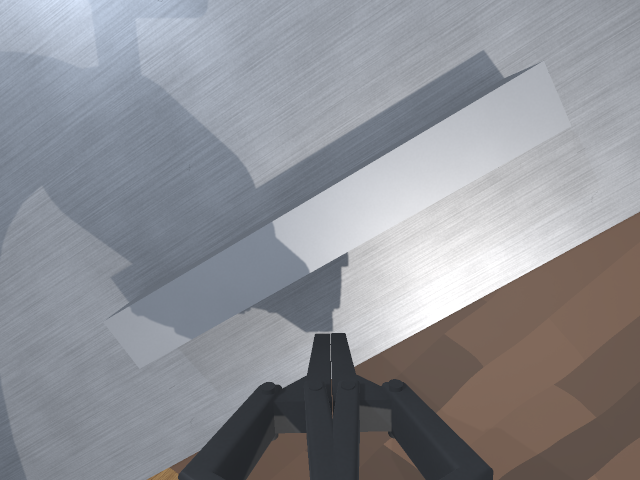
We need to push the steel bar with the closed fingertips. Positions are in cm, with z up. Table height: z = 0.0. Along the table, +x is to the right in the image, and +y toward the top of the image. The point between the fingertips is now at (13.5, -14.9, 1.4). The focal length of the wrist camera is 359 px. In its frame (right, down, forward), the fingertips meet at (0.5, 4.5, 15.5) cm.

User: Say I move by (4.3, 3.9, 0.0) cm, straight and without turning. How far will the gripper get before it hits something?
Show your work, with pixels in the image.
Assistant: Path of the gripper's tip: (330, 345) to (437, 257)
Height above the table: 1.4 cm to 1.4 cm
Nothing is in the way.
Answer: All the way

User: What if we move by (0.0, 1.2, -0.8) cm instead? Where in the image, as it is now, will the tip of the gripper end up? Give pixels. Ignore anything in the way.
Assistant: (330, 311)

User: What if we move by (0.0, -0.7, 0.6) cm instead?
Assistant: (330, 368)

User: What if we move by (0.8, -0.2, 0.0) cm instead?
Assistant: (348, 350)

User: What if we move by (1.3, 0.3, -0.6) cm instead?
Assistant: (360, 332)
